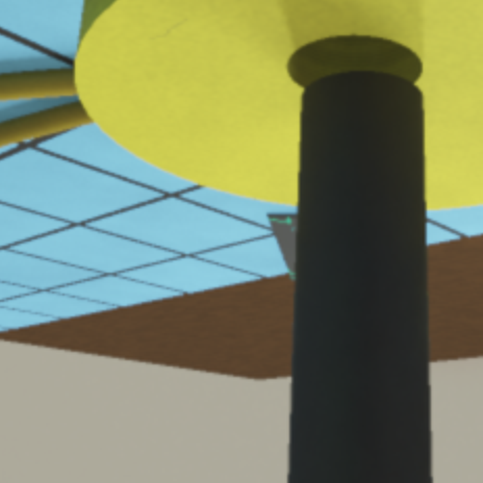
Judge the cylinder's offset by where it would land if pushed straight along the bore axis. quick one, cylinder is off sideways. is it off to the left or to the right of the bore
to the right
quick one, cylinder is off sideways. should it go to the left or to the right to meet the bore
to the left
